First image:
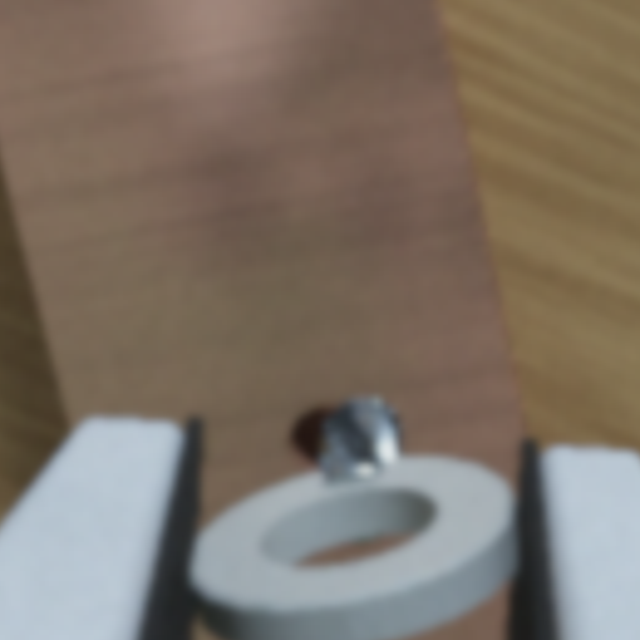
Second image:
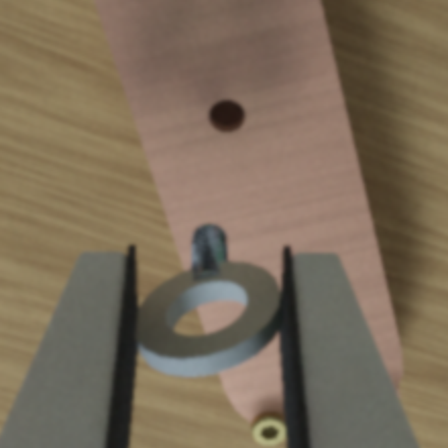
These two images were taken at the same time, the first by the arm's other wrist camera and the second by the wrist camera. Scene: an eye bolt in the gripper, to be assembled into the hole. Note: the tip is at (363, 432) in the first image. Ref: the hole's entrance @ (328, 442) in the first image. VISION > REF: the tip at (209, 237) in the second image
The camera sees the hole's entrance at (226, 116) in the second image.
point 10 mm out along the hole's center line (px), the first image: (322, 499)
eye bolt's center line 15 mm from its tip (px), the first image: (356, 530)
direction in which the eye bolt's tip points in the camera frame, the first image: [0.00, -0.32, 0.95]
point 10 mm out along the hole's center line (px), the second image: (227, 149)
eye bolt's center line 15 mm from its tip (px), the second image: (209, 303)
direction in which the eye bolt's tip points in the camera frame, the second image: [-0.04, -0.49, 0.87]
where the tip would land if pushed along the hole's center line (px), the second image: (210, 167)
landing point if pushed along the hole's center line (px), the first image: (370, 326)
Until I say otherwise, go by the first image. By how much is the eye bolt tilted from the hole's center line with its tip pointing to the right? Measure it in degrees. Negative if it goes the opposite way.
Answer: 0
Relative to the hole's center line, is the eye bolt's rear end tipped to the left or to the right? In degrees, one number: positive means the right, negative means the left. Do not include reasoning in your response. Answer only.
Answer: 0
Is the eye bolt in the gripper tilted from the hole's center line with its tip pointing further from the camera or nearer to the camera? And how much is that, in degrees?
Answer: 0°
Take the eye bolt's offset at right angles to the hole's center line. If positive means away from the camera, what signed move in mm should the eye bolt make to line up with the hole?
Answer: +9 mm
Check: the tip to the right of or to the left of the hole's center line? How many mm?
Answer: 2 mm right
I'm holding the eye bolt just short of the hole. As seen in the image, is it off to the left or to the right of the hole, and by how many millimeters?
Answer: To the right, 2 mm
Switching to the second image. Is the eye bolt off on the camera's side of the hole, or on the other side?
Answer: the other side
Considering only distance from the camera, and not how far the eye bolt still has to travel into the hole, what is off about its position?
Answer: It is too far from the camera
